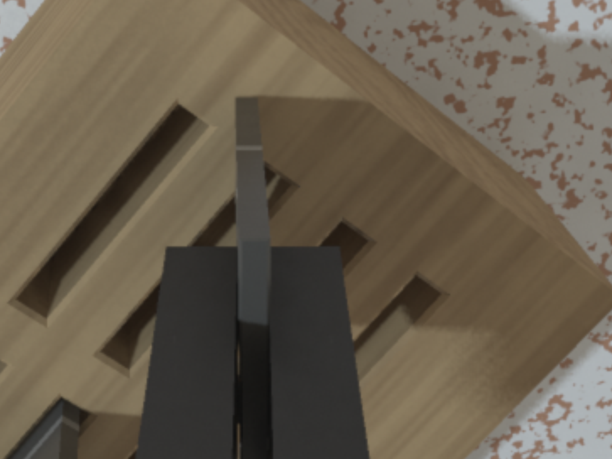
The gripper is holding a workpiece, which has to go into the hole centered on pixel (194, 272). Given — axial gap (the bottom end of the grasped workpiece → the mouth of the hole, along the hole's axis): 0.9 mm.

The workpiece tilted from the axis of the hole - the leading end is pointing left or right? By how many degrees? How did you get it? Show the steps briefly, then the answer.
Leading end at (246, 216)
30 mm back along its center line: (254, 383)
If it were straight, that would be at (291, 403)
The difference has a component of 33.7 px left
At about 14.14 px/mm, that's 33.7 / 14.14 = 2.4 mm
Its tail end leans asin(2.4 / 30) = 5° that way, so its leading end points right
=> 5° right

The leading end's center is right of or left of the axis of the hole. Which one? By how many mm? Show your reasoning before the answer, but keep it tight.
Leading end at (246, 216), hole at (194, 272)
Gap along the axis ≈ 0.9 mm
Pushed straight in, it lands at (245, 212)
Its miss has a component of 61.4 px right
Scale that way ≈ 10.3 px/mm
Offset = 61.4 / 10.3 = 6.0 mm
=> 6.0 mm right

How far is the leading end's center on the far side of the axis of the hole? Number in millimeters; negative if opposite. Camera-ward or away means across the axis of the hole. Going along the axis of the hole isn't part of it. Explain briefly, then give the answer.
Leading end at (246, 216), hole at (194, 272)
Gap along the axis ≈ 0.9 mm
Pushed straight in, it lands at (245, 212)
Its miss has a component of 49.9 px closer to the camera
Scale that way ≈ 9.14 px/mm
Offset = 49.9 / 9.14 = 5.5 mm
=> -5.5

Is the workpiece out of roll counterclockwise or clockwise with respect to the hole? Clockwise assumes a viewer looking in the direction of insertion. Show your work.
Across its leading end, its midline runs from (235, 216) to (257, 216)
Matched to the hole, that would run from (238, 209) to (255, 222)
So it's rolled about 40° counterclockwise
=> counterclockwise

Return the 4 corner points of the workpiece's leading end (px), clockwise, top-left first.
(234, 96), (257, 96), (257, 328), (236, 328)

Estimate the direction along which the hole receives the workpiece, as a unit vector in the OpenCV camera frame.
[-0.11, -0.35, 0.93]

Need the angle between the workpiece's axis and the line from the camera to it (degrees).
23

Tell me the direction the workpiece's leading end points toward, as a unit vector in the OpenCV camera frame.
[-0.02, -0.30, 0.95]

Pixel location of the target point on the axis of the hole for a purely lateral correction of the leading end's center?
(194, 277)
